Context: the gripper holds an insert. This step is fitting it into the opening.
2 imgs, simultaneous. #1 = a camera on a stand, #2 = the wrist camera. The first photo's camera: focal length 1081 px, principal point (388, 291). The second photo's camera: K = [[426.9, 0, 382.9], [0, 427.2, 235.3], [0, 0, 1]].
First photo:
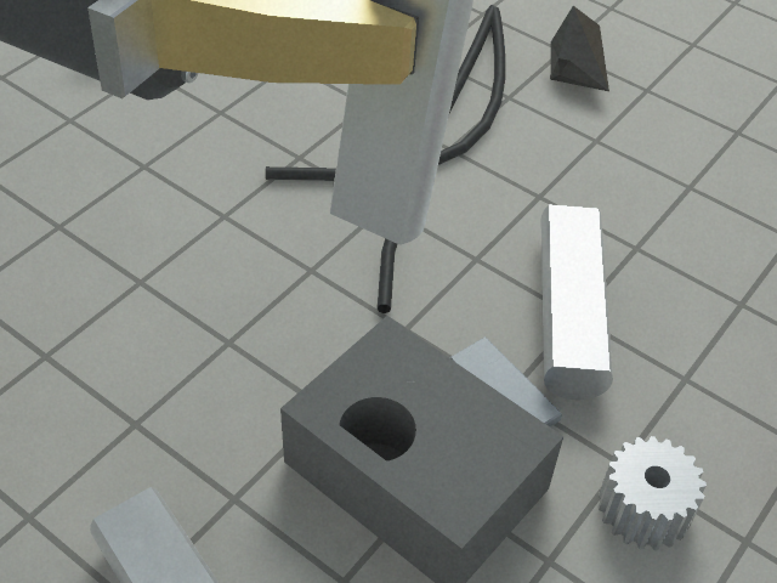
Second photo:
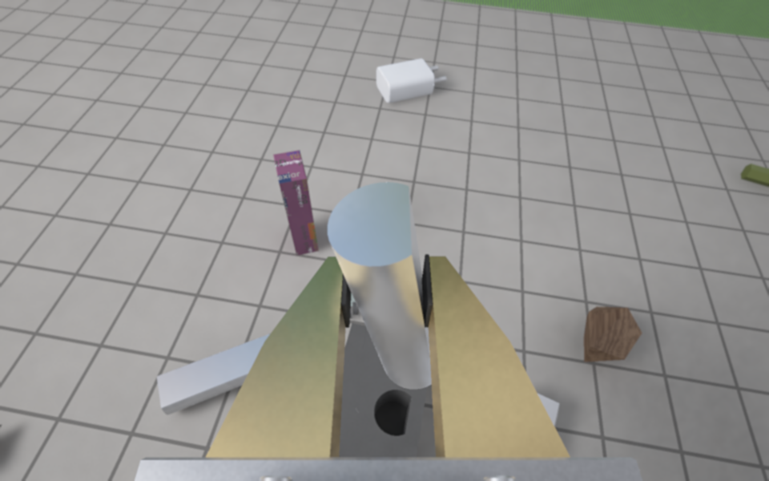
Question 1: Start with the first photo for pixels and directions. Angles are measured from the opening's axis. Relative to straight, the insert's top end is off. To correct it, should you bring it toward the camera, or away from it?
toward
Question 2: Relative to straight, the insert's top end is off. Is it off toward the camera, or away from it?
away
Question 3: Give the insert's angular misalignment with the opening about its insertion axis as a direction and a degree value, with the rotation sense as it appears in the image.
anticlockwise 12 deg
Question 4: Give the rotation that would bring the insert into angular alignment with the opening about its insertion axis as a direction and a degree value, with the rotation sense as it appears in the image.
clockwise 12 deg
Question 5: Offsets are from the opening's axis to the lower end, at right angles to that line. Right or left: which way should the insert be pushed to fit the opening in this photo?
It should be pushed to the right.
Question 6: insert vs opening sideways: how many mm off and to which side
2.3 mm, left
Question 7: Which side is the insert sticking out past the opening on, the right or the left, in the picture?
left
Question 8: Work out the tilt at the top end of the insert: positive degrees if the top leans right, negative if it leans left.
+6°
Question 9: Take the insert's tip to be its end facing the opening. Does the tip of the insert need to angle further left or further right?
Further right
